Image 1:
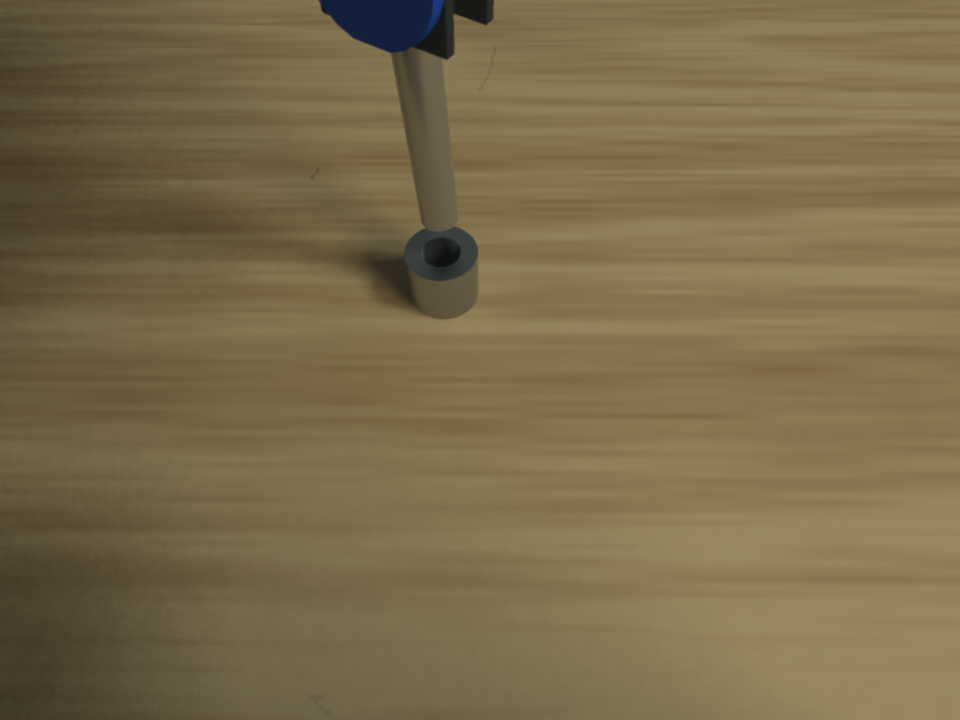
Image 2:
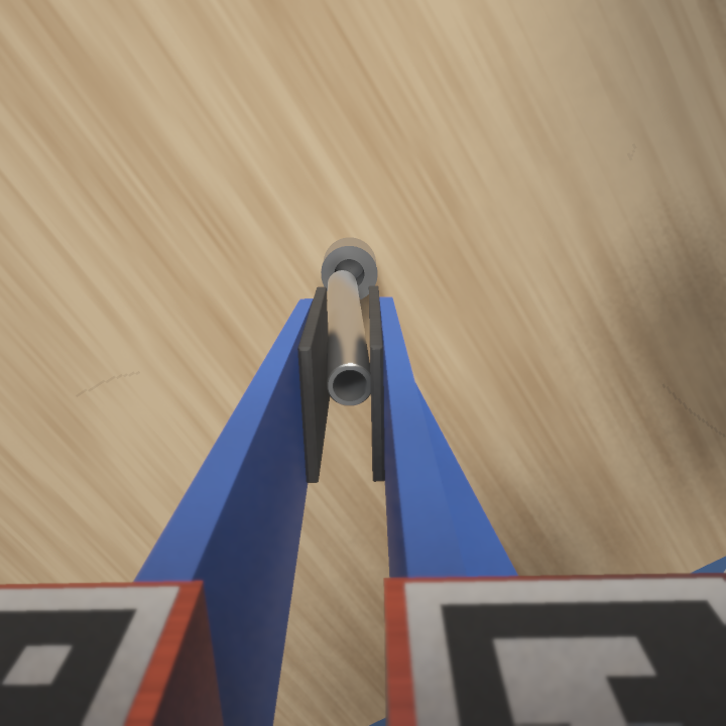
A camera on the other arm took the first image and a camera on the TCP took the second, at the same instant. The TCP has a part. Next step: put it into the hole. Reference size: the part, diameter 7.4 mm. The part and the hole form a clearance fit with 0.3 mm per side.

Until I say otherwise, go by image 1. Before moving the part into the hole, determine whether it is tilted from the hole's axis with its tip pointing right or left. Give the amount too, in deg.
right, 2°
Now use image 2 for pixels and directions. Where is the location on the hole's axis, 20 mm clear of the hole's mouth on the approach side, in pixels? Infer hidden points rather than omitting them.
(348, 293)
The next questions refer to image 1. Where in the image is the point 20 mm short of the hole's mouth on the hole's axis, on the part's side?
(434, 174)
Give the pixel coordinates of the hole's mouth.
(441, 252)
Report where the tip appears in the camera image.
(439, 217)
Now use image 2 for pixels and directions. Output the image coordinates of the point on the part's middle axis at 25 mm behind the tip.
(344, 315)
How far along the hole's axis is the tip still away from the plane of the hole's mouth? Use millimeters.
8 mm
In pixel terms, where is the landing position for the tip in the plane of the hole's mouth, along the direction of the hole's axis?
(342, 277)
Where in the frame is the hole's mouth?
(349, 274)
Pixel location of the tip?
(342, 284)
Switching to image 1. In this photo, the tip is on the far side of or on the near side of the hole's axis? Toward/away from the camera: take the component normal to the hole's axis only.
far side
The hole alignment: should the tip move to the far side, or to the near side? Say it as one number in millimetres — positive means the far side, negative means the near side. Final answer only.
-2
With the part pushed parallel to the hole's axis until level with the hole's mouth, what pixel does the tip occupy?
(442, 244)
